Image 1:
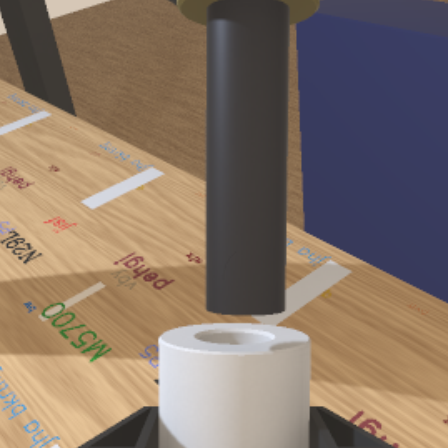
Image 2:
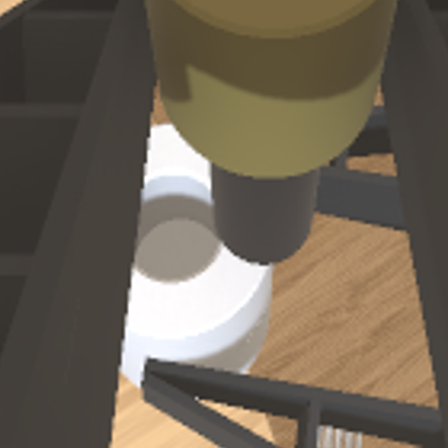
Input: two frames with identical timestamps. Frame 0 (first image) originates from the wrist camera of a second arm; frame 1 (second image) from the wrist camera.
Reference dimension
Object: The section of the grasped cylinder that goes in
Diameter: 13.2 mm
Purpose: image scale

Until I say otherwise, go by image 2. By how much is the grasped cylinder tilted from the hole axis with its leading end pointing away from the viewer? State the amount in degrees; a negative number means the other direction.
0
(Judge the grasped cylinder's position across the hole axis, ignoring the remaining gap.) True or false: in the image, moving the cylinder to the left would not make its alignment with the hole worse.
True
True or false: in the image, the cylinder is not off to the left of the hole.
True
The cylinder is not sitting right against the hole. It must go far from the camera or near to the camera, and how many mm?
Far from the camera, by 1.5 mm.
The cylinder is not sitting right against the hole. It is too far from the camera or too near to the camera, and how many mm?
Too near to the camera, by 1.5 mm.
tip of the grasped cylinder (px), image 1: [245, 309]
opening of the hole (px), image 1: [234, 335]
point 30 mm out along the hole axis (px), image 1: [235, 173]
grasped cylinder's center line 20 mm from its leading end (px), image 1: [246, 187]
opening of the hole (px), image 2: [172, 223]
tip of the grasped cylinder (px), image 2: [263, 211]
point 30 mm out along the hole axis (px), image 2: [159, 147]
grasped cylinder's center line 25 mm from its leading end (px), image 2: [265, 145]
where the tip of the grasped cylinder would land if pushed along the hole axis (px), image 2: [262, 227]
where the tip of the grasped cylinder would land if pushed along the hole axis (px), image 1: [245, 350]
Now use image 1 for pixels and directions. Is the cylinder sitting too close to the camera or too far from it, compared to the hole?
Too close
